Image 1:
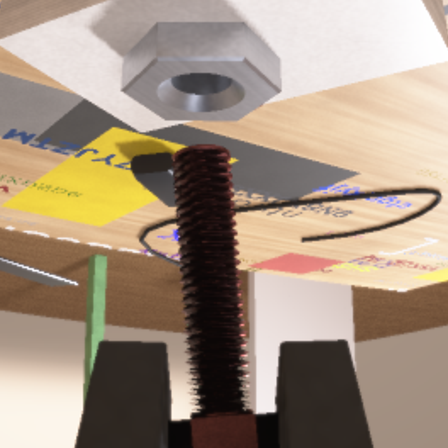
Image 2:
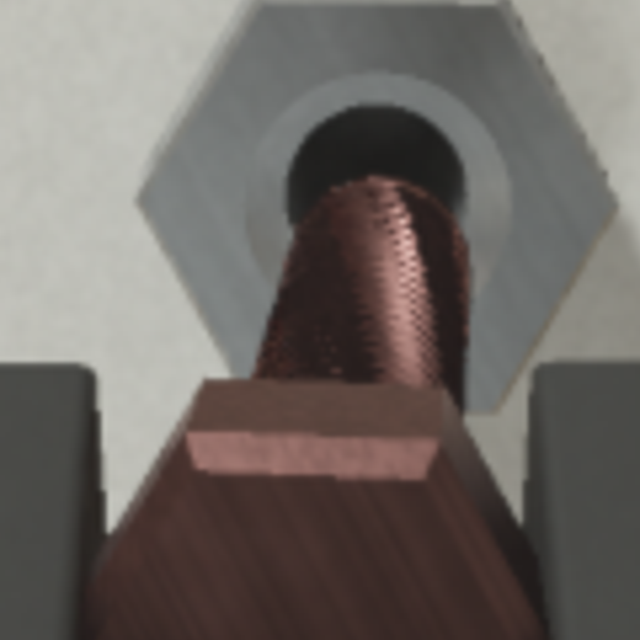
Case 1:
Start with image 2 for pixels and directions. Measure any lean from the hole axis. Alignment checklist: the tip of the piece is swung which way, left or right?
right
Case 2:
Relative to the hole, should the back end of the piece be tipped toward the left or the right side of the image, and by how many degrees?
Toward the right side, 4 degrees
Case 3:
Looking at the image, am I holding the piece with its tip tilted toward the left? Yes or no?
No
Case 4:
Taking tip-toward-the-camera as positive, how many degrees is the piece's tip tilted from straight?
-2 degrees
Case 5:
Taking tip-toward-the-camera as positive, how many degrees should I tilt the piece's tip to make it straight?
2 degrees
